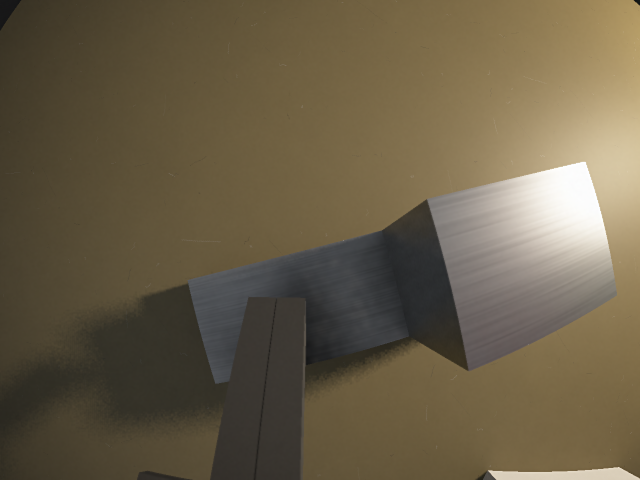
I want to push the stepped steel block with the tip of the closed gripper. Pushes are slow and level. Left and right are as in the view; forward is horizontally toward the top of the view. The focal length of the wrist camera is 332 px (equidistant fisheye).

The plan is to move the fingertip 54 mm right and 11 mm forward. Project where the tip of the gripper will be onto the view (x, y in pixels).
(456, 275)

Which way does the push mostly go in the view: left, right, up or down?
right

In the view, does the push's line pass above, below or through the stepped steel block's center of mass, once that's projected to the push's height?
Through it

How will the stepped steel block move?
It slides along with almost no turn.

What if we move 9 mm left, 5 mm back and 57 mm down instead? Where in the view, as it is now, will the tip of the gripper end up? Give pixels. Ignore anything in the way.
(272, 311)

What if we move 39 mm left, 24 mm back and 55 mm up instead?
(45, 456)
